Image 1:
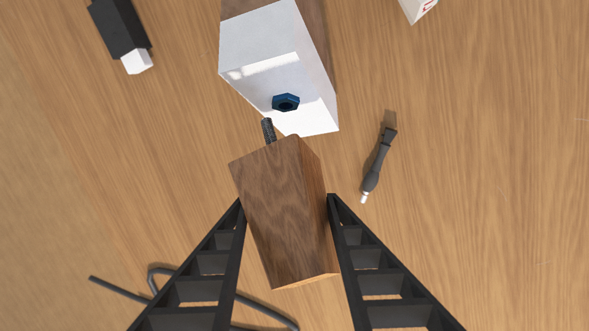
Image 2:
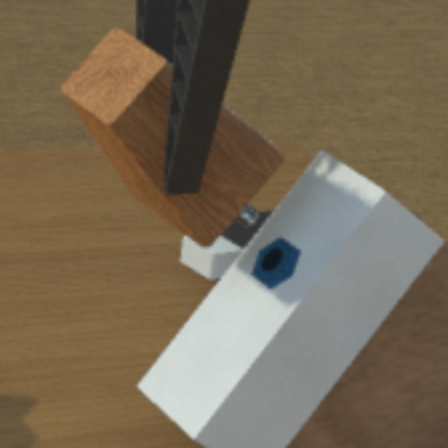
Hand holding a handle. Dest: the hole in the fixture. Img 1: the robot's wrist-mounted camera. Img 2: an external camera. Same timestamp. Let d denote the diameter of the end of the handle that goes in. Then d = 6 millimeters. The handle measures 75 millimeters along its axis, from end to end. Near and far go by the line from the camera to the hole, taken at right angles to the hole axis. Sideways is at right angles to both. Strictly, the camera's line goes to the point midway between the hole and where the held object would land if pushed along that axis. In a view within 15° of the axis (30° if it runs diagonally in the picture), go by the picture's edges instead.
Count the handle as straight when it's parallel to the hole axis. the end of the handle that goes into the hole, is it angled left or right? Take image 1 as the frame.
left
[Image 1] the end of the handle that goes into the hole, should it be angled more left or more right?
right
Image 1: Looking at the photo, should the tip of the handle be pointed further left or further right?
It should be pointed further right.
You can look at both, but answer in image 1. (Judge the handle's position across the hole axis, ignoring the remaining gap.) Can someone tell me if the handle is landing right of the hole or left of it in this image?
It's landing left of it.
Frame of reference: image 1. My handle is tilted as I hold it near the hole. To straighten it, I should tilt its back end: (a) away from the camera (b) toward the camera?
a
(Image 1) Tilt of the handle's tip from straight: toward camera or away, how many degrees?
Away, 11°
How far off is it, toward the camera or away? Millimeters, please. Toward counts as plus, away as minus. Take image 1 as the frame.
+2 mm
